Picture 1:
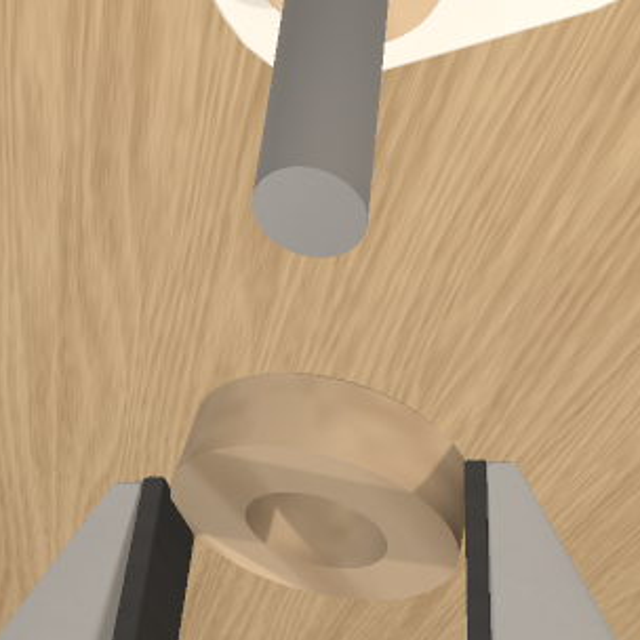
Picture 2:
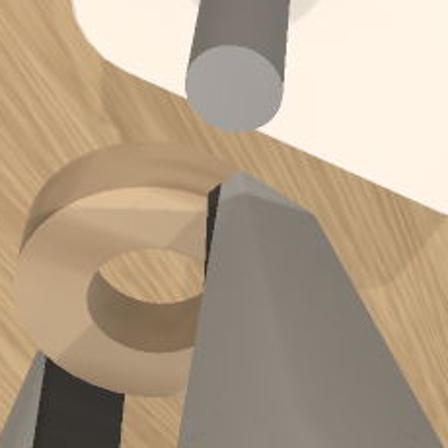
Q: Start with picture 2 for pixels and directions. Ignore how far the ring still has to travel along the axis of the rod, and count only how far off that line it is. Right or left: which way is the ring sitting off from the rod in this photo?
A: left
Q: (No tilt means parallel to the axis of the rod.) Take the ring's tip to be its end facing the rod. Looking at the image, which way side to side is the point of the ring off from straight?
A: Left
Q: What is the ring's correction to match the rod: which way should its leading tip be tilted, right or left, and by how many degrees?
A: Right, 5 degrees
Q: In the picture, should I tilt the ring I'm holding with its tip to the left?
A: No
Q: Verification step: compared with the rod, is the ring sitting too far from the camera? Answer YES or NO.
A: YES
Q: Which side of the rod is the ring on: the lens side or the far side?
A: the far side
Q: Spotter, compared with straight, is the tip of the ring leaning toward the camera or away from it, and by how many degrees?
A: Away from the camera, 7°
